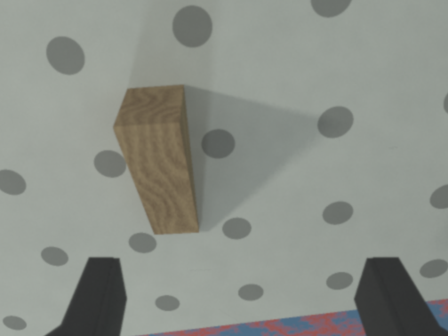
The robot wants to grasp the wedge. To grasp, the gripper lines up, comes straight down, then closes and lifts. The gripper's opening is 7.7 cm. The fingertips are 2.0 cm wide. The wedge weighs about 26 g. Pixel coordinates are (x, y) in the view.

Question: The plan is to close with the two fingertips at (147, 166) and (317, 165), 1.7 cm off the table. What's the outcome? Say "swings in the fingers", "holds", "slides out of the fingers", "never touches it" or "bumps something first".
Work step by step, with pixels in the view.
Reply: Way in: a finger hits the wedge at (125, 162).
Answer: bumps something first
